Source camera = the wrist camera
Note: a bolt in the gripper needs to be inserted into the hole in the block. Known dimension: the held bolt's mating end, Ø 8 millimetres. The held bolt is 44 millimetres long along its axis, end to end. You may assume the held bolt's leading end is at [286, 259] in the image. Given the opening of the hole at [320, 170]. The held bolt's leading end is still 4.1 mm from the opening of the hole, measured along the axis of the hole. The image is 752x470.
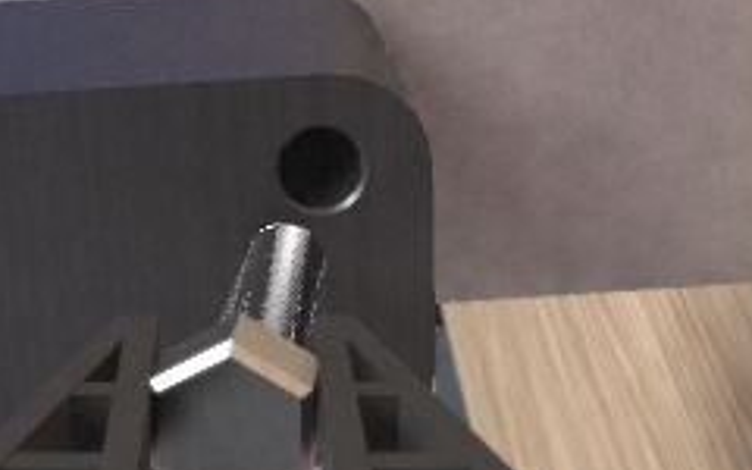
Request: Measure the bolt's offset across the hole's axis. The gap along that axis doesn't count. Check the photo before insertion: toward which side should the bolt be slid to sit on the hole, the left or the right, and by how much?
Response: The right, 5.2 mm
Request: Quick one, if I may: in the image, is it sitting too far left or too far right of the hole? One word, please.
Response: left
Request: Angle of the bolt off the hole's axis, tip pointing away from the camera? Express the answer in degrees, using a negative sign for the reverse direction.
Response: 6
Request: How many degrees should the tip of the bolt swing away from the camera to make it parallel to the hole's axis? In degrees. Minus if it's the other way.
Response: -6
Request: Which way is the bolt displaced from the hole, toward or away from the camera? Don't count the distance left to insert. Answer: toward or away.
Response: away
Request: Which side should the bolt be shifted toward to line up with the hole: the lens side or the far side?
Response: the lens side
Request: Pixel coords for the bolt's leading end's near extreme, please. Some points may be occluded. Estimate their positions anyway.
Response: [279, 222]
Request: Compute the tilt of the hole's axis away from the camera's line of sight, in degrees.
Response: 19
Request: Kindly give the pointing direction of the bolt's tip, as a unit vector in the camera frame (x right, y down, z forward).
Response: [0.13, -0.30, 0.95]
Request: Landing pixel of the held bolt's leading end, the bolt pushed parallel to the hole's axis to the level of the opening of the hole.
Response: [283, 244]
